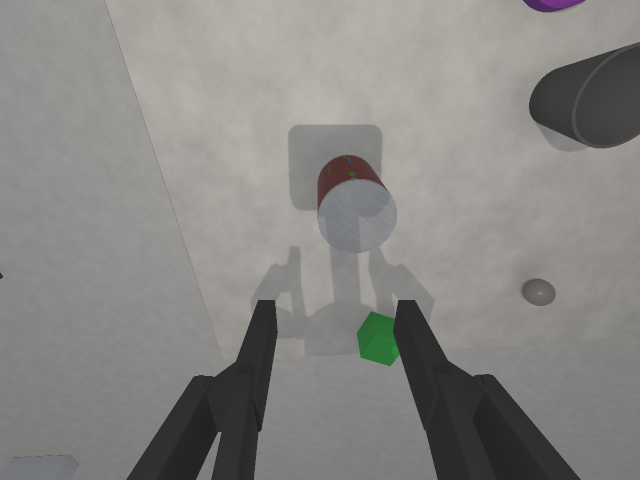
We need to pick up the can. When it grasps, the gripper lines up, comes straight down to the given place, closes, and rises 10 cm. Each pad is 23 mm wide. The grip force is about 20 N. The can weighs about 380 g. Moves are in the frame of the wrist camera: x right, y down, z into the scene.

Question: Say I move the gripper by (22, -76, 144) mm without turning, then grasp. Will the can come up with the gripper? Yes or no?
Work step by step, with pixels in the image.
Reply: Open fingertips: (319, 205) and (379, 205)
Their height above the table: 78 mm
Way in: a finger hits the can at (393, 228).
Answer: No

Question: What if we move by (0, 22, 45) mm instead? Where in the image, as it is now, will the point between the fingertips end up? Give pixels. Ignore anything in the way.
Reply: (332, 331)

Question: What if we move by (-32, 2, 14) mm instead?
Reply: (278, 314)

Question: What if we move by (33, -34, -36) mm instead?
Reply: (426, 256)
